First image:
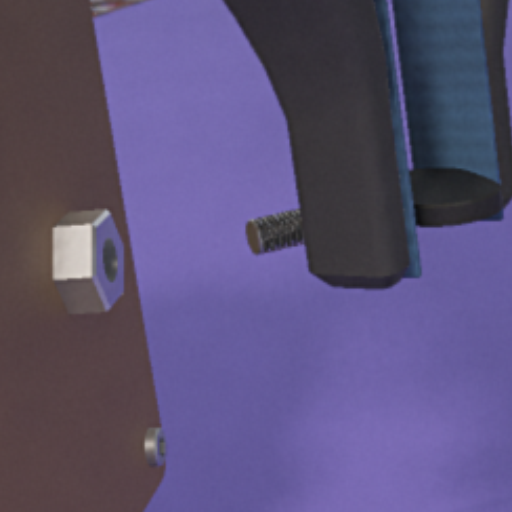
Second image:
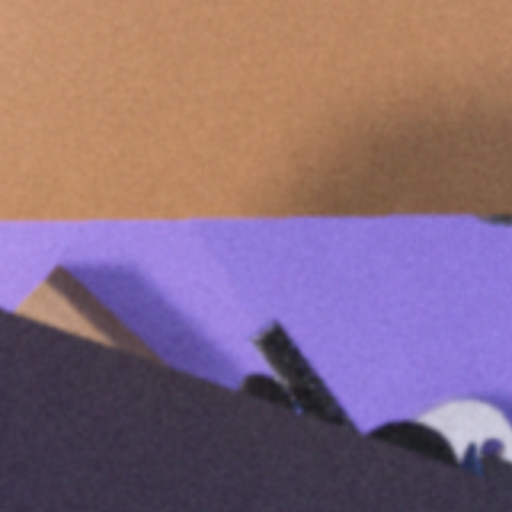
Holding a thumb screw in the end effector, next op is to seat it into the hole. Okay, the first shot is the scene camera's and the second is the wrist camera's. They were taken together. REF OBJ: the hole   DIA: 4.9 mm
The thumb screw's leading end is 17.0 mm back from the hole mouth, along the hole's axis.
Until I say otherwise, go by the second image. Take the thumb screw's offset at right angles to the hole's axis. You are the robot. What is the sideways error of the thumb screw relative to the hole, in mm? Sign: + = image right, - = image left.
-4 mm
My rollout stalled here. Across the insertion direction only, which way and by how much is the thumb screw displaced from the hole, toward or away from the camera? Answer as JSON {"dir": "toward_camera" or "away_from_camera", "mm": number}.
{"dir": "toward_camera", "mm": 2}
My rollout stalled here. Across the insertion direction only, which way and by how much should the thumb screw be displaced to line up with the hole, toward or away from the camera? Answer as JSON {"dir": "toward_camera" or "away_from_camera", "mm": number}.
{"dir": "away_from_camera", "mm": 2}
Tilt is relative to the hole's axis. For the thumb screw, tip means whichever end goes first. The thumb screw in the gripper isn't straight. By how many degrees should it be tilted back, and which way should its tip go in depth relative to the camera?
2°, tip toward the camera
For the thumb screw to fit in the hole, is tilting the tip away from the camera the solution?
No
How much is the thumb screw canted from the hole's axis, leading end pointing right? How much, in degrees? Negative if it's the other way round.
-34
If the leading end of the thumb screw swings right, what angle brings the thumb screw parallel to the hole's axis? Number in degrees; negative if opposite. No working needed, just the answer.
34
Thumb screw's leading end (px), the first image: x=252, y=237
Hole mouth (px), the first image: x=110, y=260
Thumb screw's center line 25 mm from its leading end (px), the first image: x=462, y=189
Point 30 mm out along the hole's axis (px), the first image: x=382, y=240
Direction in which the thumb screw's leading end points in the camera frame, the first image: [-0.90, 0.22, -0.38]
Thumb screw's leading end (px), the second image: x=261, y=328
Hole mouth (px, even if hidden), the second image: x=292, y=153
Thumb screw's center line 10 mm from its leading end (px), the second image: x=319, y=404
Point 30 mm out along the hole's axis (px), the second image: x=300, y=440
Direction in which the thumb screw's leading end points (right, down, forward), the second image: [-0.59, -0.75, -0.30]
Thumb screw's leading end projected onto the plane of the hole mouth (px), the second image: x=254, y=157
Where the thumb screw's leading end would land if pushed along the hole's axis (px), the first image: x=97, y=249
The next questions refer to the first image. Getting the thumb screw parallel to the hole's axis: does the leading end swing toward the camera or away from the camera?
Away
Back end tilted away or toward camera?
away
